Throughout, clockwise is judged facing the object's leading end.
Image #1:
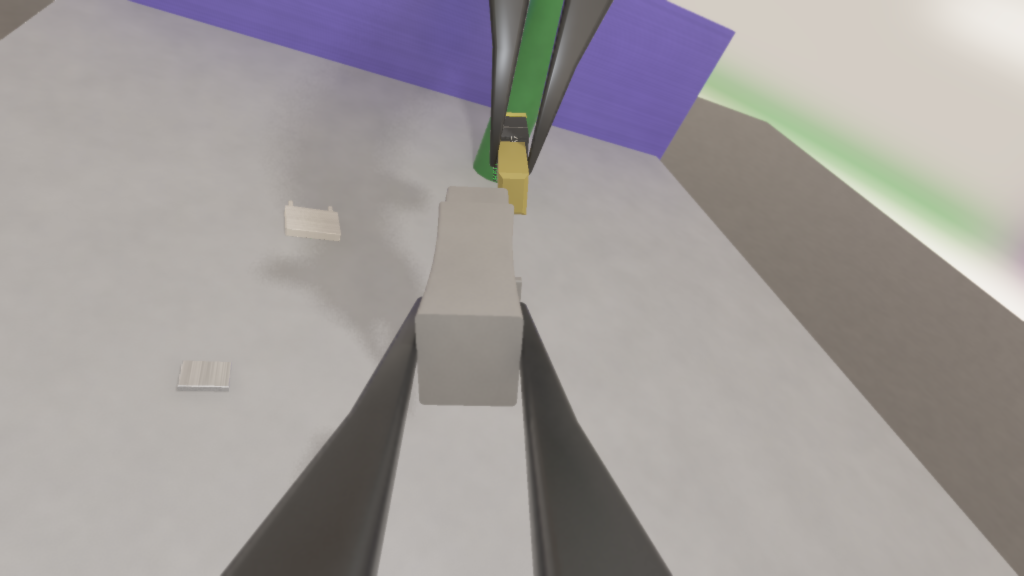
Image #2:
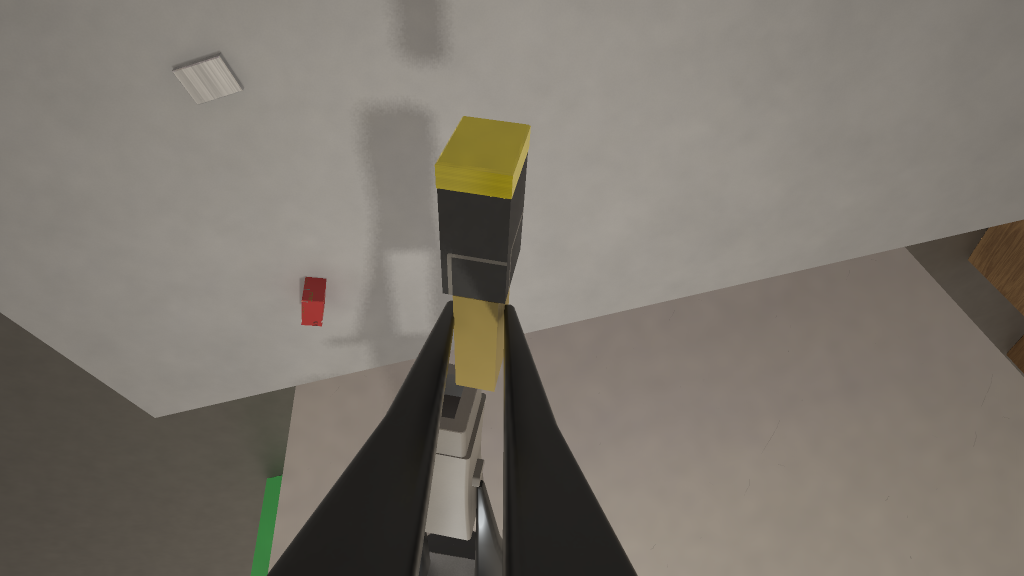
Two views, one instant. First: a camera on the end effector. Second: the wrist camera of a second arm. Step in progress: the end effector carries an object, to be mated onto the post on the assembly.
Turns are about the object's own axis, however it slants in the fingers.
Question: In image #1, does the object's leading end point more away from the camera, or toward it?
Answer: away
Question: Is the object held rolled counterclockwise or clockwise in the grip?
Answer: clockwise
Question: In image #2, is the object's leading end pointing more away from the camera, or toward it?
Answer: toward
